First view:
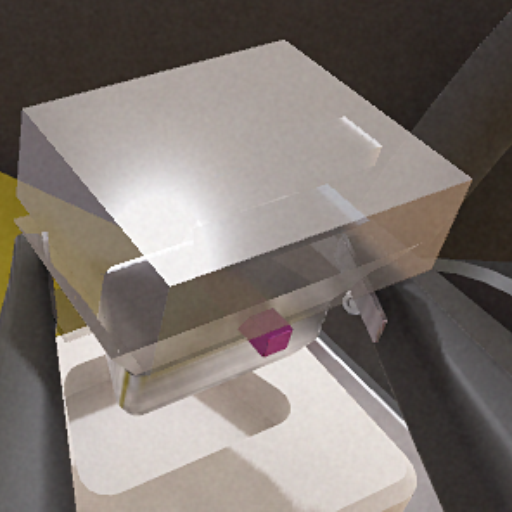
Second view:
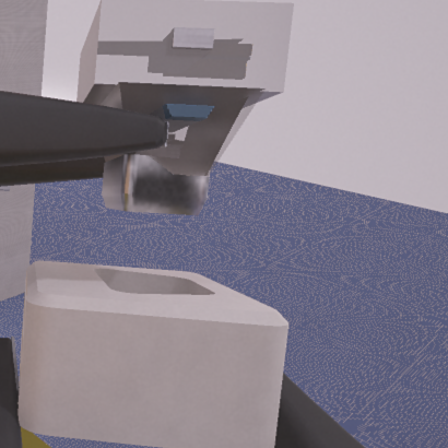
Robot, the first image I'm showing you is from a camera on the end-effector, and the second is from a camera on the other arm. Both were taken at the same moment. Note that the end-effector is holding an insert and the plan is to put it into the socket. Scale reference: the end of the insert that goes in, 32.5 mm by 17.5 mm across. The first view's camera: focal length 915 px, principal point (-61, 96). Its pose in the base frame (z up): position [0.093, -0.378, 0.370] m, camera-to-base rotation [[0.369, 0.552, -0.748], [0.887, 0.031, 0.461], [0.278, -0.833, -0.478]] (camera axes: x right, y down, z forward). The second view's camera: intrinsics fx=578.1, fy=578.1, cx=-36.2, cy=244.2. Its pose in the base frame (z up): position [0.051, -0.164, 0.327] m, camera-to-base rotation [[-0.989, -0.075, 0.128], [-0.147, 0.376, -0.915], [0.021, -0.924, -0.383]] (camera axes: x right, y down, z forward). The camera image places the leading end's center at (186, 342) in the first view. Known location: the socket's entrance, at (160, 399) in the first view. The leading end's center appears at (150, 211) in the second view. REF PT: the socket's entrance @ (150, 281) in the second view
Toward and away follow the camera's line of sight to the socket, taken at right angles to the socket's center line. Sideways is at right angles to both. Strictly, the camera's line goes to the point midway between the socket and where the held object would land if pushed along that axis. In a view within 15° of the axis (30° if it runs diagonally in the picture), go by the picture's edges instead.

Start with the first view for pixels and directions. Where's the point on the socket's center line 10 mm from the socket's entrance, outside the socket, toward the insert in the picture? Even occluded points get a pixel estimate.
(170, 358)

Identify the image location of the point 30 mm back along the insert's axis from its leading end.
(225, 186)

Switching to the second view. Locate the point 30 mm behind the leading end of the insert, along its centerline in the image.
(164, 67)

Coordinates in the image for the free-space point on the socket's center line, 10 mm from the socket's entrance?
(155, 235)

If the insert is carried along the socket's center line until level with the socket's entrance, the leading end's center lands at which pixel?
(143, 281)

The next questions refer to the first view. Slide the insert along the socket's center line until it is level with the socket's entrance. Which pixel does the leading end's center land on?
(171, 406)

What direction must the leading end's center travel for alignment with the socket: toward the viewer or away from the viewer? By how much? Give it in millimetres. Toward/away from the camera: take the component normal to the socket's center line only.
away, 0.6 mm

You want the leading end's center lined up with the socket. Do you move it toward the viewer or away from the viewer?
away
